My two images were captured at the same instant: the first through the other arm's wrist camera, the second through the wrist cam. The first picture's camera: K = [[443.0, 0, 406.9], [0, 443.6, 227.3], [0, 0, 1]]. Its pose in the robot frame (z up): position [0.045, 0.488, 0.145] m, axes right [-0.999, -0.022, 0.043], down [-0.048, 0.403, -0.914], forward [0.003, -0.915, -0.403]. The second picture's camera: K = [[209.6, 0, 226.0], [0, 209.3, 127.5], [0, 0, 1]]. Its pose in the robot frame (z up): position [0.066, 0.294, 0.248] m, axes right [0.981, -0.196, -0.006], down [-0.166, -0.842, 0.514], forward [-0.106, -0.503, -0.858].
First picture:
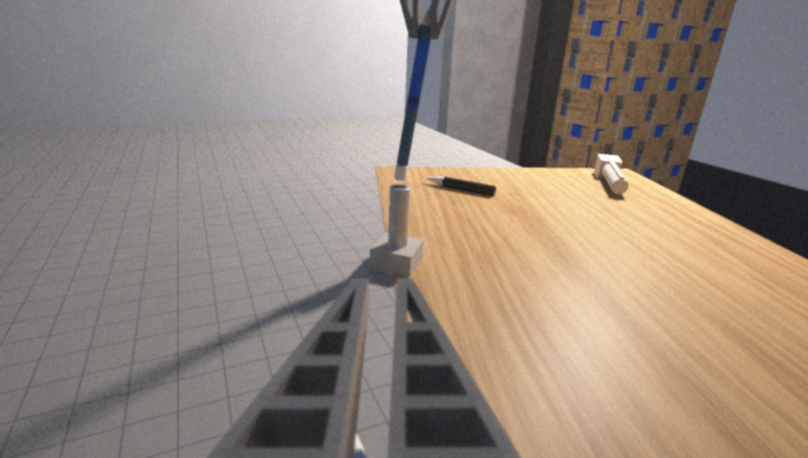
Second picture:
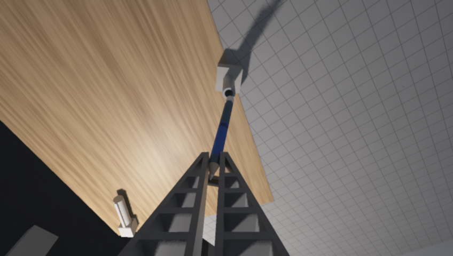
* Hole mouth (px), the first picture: [399, 186]
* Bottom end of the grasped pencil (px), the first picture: [399, 179]
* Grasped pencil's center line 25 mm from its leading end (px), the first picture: [406, 141]
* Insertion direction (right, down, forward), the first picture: [-0.04, 0.91, 0.40]
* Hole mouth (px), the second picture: [228, 93]
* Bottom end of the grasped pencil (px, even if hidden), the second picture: [230, 98]
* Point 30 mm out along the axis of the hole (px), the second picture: [229, 106]
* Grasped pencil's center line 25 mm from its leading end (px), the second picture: [227, 111]
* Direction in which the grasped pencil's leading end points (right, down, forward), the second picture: [0.13, -0.57, 0.81]
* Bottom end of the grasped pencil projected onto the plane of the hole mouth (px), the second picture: [230, 97]
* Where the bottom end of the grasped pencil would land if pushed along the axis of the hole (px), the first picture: [399, 184]
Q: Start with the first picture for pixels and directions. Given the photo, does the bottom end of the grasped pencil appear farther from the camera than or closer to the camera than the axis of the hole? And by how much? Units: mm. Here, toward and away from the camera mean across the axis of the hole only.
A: 4.4 mm farther
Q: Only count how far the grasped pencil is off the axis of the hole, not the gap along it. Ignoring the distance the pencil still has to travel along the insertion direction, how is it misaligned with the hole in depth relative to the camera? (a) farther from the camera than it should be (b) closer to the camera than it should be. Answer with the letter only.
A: a
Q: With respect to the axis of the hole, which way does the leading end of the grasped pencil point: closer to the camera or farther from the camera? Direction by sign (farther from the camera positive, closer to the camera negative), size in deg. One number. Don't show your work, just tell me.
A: -2.3
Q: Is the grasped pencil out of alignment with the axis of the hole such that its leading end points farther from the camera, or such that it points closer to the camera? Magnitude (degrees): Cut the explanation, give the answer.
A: 2.3 deg closer
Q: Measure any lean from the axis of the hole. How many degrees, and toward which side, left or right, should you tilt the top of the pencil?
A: 7.7 degrees, left
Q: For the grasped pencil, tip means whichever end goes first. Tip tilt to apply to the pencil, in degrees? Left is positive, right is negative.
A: -7.7°
